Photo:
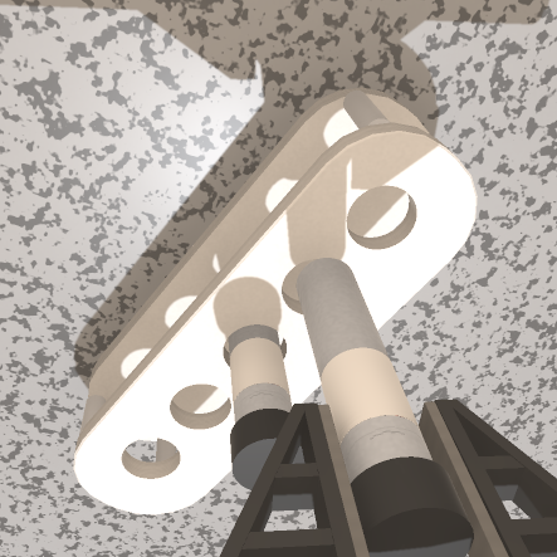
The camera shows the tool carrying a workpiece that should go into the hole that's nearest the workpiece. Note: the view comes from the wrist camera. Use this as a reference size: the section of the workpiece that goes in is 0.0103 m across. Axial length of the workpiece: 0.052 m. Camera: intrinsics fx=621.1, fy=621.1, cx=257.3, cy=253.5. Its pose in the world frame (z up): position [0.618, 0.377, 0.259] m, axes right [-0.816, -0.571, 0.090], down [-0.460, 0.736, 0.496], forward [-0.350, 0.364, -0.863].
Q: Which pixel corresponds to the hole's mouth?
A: (315, 288)

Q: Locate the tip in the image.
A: (324, 280)

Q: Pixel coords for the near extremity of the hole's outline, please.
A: (306, 260)

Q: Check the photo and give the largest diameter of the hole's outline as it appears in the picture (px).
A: 68

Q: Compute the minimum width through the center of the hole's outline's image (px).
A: 55

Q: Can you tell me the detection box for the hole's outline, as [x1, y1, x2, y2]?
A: [281, 258, 348, 315]

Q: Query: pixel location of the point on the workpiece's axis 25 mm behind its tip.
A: (356, 374)

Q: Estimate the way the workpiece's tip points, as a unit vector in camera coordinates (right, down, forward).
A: [-0.09, -0.50, 0.86]

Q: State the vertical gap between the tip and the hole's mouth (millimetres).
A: 6

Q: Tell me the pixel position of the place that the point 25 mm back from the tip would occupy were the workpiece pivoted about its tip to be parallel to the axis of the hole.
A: (356, 374)

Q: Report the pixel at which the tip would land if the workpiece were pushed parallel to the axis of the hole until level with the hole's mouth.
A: (318, 262)

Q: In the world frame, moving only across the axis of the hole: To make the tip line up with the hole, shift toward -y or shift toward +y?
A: +y

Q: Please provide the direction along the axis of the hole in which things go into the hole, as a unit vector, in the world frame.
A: [0.00, 0.00, -1.00]

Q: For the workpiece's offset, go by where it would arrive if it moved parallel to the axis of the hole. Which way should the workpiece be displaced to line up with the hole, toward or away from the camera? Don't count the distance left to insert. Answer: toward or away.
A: away

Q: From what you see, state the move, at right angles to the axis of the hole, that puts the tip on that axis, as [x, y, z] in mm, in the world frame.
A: [-3.0, 4.8, 0.0]

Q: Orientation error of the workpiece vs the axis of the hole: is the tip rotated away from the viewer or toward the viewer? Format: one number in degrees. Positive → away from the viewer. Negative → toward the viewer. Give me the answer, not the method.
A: 0

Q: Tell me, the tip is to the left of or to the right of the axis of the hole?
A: Right

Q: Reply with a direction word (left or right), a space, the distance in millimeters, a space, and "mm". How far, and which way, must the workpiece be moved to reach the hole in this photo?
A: left 2 mm
